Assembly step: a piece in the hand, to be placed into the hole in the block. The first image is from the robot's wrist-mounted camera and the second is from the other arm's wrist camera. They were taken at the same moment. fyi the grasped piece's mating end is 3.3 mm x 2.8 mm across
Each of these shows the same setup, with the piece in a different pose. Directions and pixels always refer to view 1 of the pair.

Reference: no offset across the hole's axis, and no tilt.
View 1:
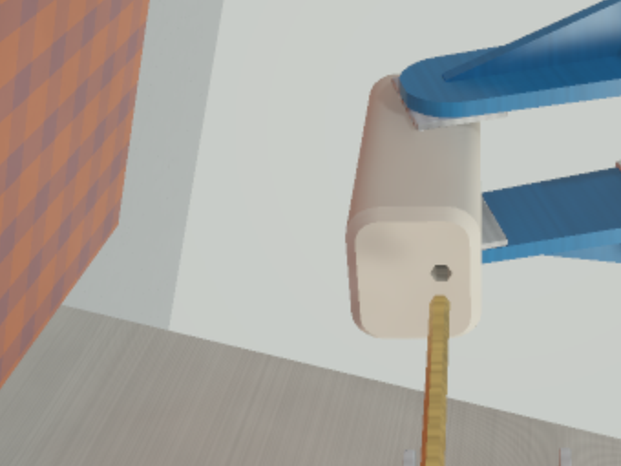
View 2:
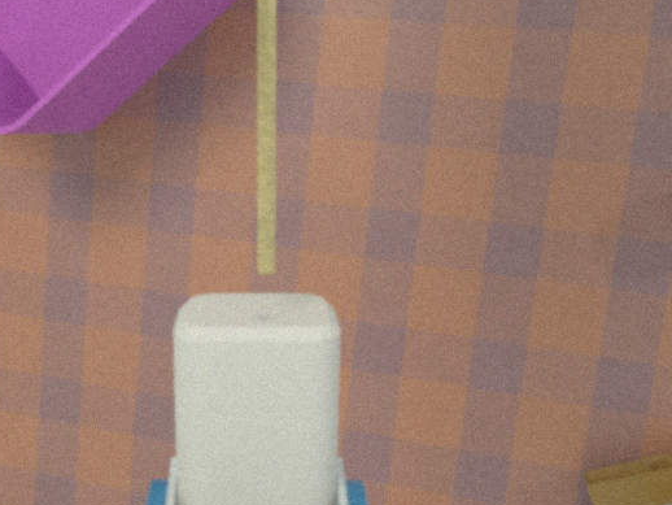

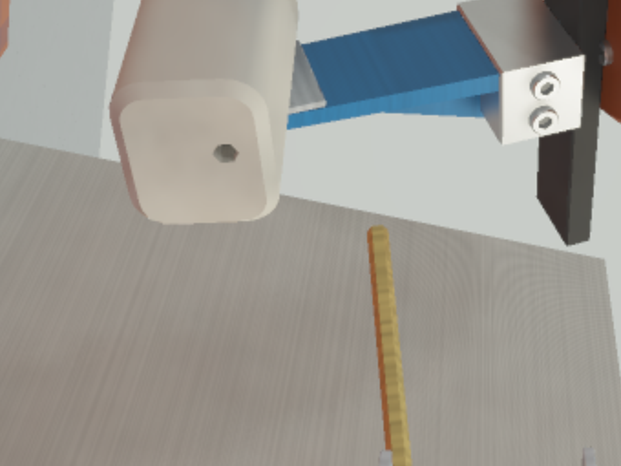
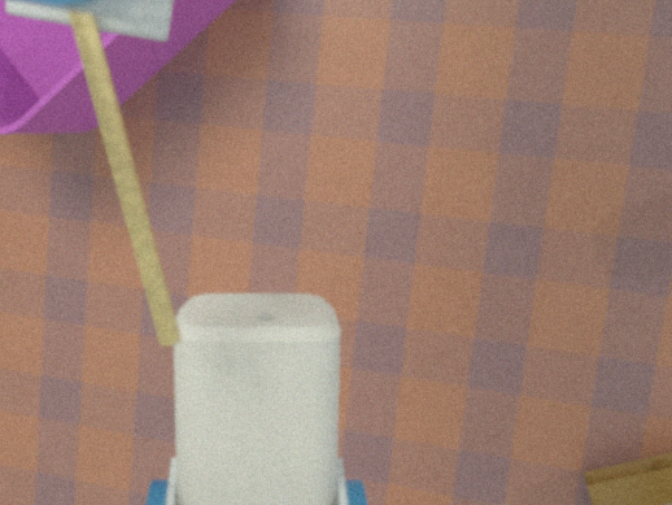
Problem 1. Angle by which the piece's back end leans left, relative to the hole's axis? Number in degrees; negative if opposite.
-6

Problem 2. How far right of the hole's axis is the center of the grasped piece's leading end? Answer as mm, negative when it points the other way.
23

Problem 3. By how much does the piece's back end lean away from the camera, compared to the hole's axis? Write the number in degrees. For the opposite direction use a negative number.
12

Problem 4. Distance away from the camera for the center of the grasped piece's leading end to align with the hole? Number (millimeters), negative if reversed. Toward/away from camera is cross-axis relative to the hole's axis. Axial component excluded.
-10
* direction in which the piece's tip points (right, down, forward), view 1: [-0.14, -0.77, 0.62]
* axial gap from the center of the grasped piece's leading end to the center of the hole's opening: 3 mm

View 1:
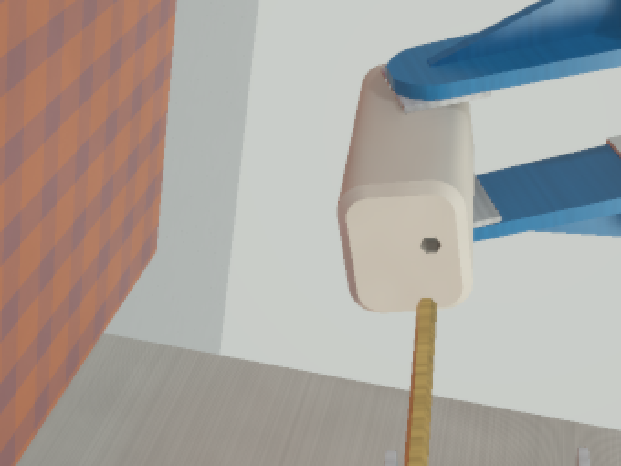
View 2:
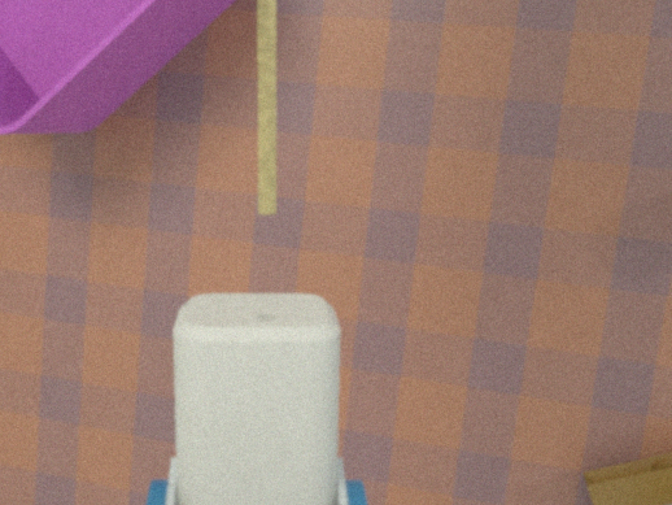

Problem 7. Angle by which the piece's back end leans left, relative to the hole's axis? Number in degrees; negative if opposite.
0

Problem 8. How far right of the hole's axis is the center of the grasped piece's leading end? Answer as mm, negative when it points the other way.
0

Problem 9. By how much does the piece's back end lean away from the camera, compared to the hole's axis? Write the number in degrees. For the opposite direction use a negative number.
0

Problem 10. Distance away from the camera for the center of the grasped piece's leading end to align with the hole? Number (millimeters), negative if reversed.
0
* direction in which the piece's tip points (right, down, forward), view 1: [-0.01, -0.47, 0.88]
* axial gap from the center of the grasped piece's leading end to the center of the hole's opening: 17 mm

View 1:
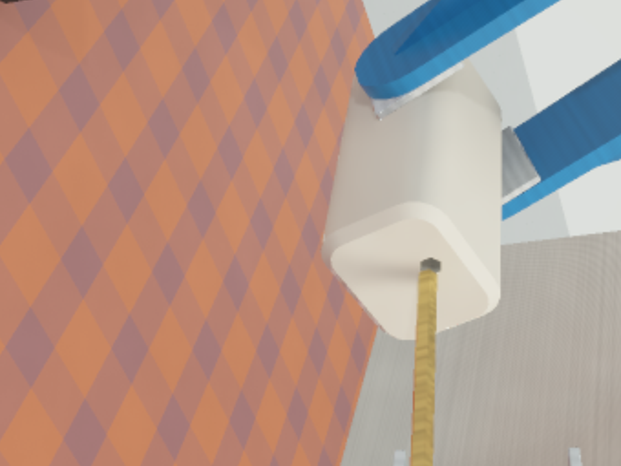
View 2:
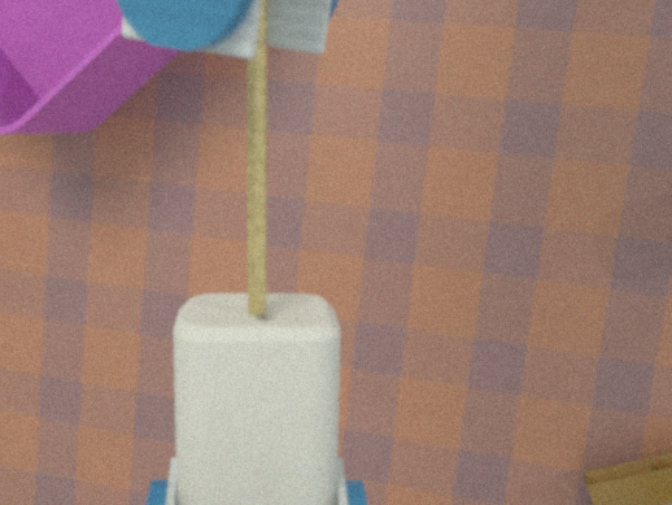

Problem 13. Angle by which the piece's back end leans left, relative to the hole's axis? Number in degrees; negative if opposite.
-2

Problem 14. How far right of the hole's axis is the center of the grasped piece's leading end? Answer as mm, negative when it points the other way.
0

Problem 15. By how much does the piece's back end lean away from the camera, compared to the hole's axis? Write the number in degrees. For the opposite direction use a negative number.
-1

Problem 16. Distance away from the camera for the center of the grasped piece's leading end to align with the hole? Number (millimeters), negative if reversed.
-2
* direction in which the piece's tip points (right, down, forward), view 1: [-0.03, -0.59, 0.81]
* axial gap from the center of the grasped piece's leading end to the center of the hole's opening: 0 mm
